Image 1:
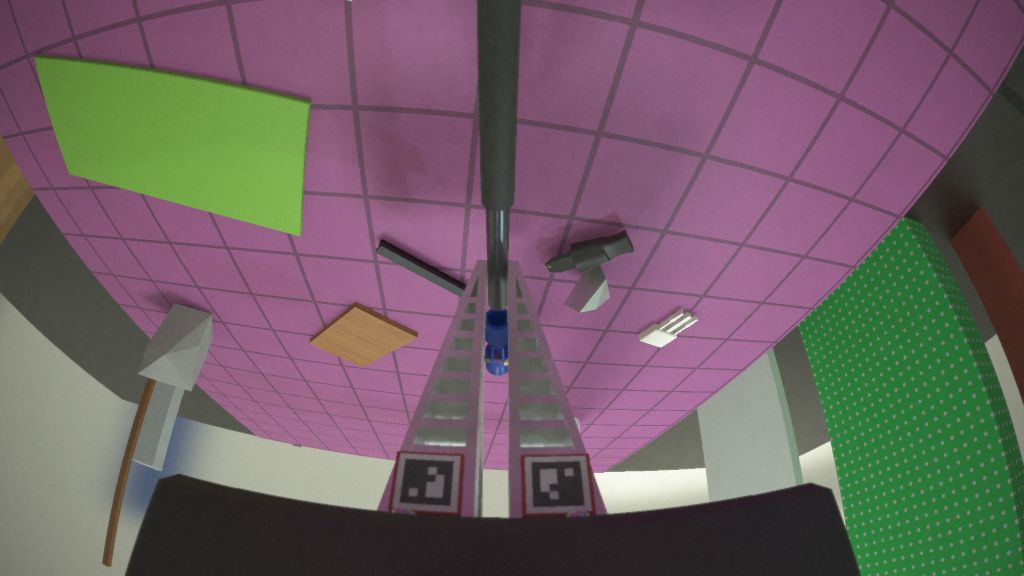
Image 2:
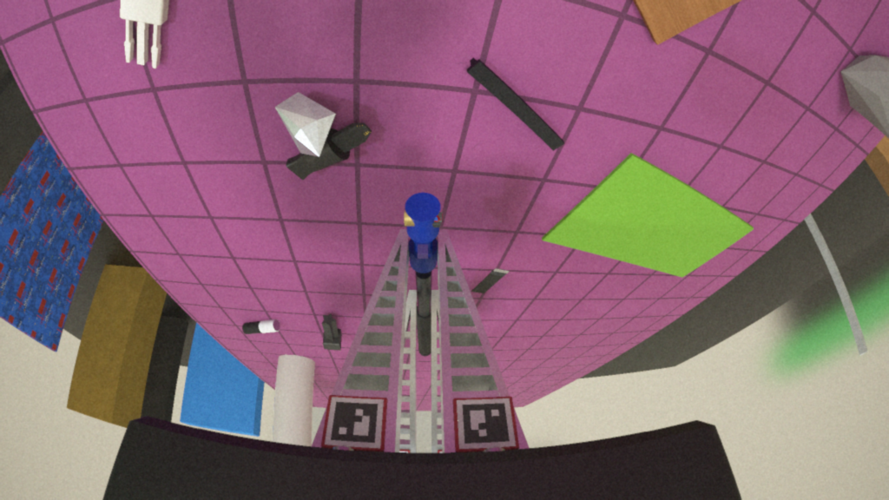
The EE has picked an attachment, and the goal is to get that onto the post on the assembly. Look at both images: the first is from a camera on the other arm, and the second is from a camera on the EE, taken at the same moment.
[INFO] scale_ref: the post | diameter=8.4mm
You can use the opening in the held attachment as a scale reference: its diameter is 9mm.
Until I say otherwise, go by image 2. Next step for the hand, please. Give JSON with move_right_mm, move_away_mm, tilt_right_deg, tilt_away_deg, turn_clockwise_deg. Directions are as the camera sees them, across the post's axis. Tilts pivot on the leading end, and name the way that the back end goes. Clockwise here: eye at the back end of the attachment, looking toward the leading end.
{"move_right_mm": 0.0, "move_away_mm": 0.0, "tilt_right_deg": 0, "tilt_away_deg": 0, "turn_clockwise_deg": 0}
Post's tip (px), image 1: (497, 303)
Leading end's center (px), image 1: (497, 318)
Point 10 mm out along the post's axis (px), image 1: (497, 316)
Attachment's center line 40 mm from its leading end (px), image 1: (498, 362)
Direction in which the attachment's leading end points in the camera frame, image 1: [0.02, -0.64, -0.77]
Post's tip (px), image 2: (423, 271)
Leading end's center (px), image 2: (423, 260)
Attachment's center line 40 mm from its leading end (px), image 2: (422, 211)
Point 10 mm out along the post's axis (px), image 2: (423, 262)
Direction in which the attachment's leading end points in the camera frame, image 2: [-0.04, 0.49, 0.87]
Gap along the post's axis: 11.4 mm
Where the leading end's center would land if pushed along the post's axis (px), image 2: (423, 271)
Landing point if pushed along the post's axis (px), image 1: (497, 303)
